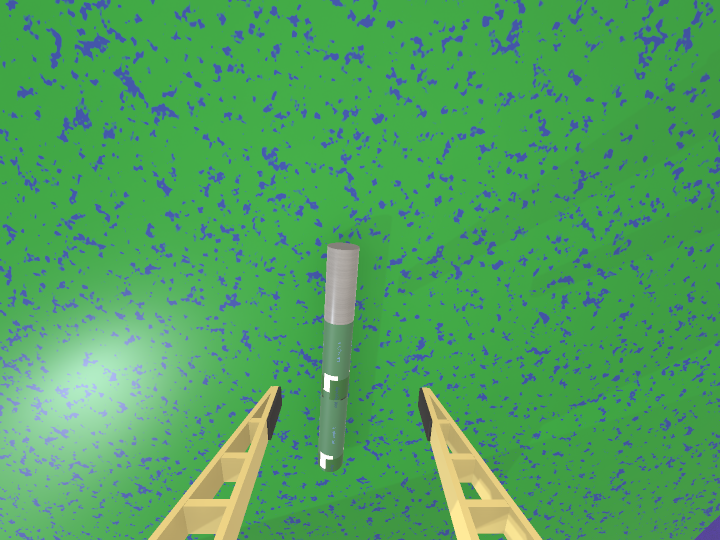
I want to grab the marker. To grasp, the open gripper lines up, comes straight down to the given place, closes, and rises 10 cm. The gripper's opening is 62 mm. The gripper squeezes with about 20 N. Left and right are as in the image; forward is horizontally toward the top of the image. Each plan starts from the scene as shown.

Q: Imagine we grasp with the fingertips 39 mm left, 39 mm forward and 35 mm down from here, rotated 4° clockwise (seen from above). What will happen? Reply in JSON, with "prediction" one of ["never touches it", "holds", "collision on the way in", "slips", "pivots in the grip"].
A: {"prediction": "collision on the way in"}

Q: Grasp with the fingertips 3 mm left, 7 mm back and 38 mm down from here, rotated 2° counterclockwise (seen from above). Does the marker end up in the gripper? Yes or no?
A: Yes

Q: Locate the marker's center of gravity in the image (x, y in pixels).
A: (336, 365)
